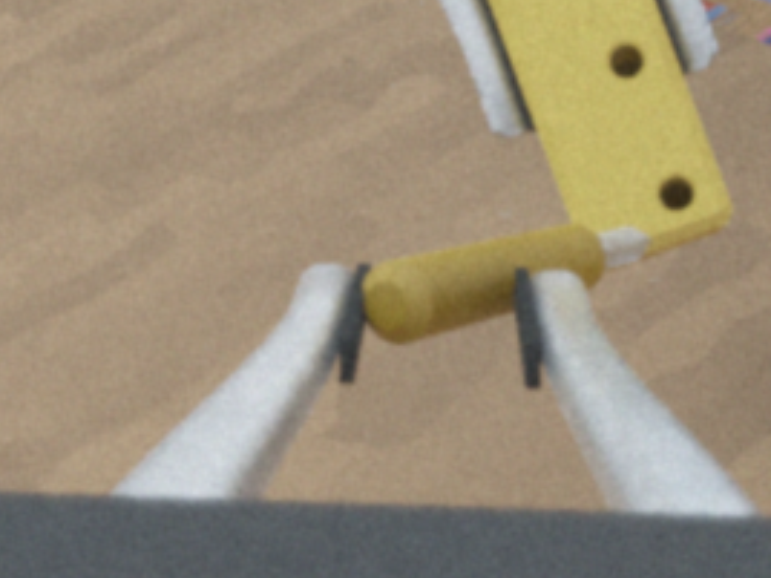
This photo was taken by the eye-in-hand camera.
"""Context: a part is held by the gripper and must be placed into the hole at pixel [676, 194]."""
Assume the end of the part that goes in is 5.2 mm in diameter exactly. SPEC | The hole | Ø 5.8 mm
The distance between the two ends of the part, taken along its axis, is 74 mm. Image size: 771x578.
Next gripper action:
Swing the part's tail end 23 deg to the right and 8 deg toward the top of the picture, pivoting on its tip. Move the part 4.0 mm to the right and 8.1 mm toward the top of the picture. Then push it straight in.
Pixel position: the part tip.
(650, 239)
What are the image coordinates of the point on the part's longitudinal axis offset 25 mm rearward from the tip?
(578, 257)
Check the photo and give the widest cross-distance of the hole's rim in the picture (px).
36 px
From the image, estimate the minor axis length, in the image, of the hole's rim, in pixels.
35 px
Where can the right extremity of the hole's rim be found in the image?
(694, 193)
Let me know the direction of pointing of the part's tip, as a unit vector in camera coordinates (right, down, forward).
[0.53, -0.09, 0.84]
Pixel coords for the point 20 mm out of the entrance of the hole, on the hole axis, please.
(676, 185)
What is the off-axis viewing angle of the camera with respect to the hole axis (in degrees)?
4 deg
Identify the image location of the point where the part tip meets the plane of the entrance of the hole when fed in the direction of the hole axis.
(652, 243)
